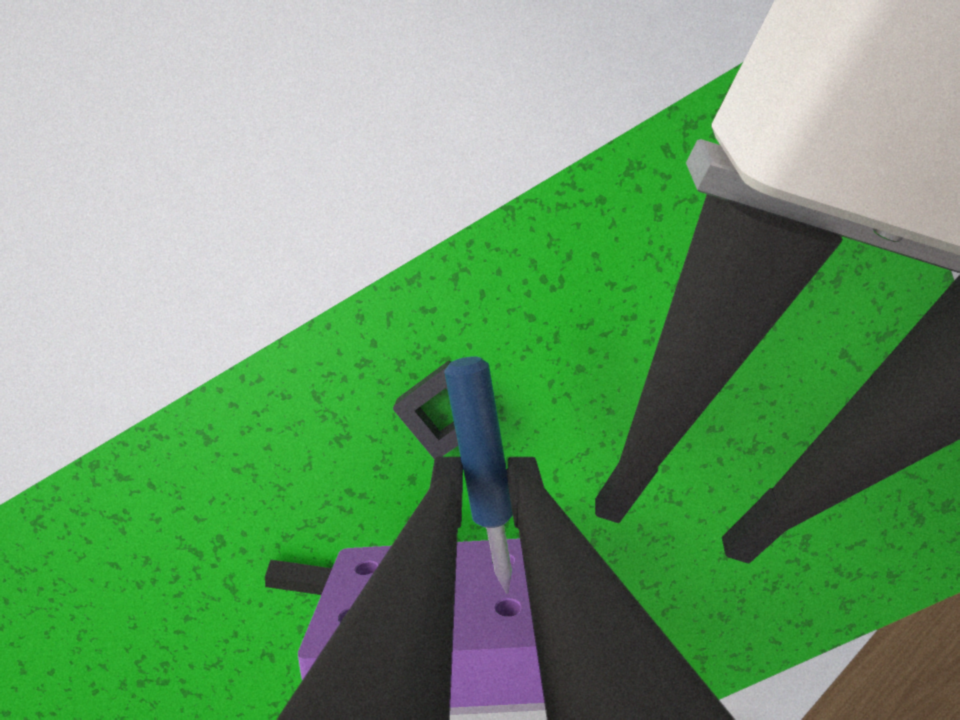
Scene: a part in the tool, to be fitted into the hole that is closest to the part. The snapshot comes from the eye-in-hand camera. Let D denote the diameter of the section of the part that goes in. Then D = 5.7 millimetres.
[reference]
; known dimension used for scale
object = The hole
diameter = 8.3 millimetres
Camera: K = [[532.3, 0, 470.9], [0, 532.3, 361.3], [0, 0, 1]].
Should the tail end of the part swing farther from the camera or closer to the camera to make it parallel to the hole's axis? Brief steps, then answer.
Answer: If it were straight, the part would be seen about 53° from end-on
It's seen about 51° from end-on
Its tail end leans 53 - 51 = 2° closer to the camera, so its leading end points farther from the camera
Answer: farther
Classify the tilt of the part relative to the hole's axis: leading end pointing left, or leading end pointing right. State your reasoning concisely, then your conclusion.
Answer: Leading end at (507, 593)
50 mm back along its center line: (482, 457)
If it were straight, that would be at (499, 453)
The difference has a component of 17.3 px left
At about 3.24 px/mm, that's 17.3 / 3.24 = 5.3 mm
Its tail end leans asin(5.3 / 50) = 6° that way, so its leading end points right
Answer: right
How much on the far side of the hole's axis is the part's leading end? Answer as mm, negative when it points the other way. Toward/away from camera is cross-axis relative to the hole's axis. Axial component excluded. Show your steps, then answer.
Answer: Leading end at (507, 593), hole at (508, 607)
Gap along the axis ≈ 7.3 mm
Pushed straight in, it lands at (508, 612)
Its miss has a component of 4.8 px closer to the camera
Scale that way ≈ 2.05 px/mm
Offset = 4.8 / 2.05 = 2.3 mm
Answer: -2.3
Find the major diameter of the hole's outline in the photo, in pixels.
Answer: 24 px
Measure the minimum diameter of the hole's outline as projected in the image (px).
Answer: 17 px
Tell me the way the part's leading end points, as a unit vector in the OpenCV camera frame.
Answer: [0.17, 0.95, 0.26]
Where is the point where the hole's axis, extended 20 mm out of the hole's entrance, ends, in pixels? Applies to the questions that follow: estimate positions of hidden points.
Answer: (505, 555)
